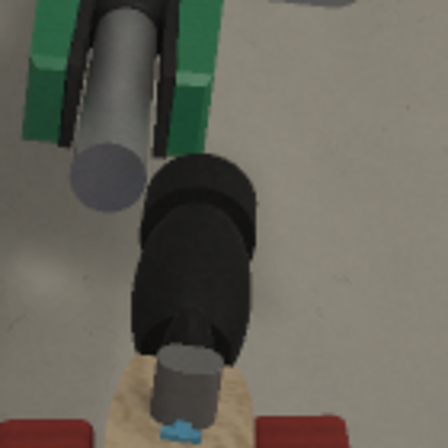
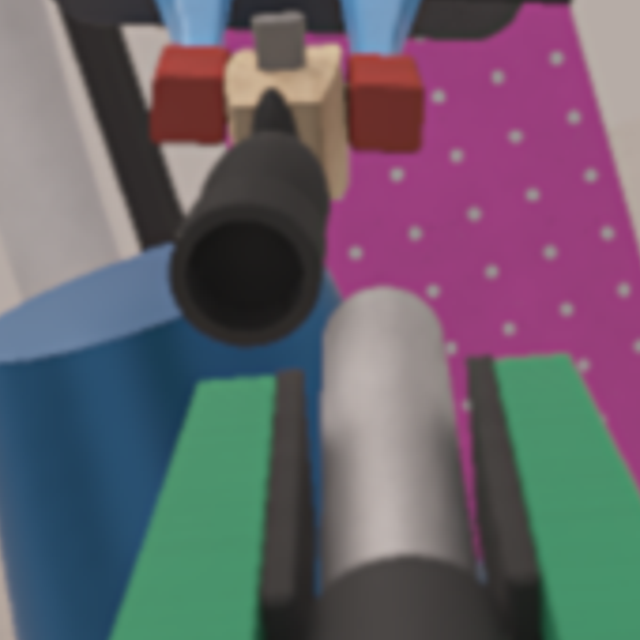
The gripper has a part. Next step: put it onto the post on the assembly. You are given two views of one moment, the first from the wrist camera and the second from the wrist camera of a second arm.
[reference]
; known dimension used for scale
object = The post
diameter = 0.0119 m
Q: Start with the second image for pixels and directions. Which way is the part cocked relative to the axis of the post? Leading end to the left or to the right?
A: Left
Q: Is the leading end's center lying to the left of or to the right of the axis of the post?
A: Left
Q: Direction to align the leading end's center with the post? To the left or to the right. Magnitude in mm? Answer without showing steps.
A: Right, 14 mm
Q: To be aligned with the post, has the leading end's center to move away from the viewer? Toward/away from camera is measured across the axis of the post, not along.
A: Yes
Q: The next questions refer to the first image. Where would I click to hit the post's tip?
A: (108, 178)
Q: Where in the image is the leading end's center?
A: (201, 202)
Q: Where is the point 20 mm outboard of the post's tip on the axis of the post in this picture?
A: (99, 247)
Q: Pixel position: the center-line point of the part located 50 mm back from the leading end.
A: (178, 425)
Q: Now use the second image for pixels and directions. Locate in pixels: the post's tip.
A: (383, 344)
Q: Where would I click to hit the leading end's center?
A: (244, 276)
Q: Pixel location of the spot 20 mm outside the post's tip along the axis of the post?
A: (378, 275)
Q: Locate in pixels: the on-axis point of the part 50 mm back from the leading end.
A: (281, 148)
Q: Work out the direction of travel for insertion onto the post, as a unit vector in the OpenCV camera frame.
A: [0.07, 0.27, -0.96]
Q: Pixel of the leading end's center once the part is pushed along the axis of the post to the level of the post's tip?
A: (239, 316)
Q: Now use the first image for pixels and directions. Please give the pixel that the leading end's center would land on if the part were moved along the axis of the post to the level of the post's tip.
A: (201, 164)
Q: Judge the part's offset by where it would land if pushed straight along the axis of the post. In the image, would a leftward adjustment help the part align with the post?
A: Yes
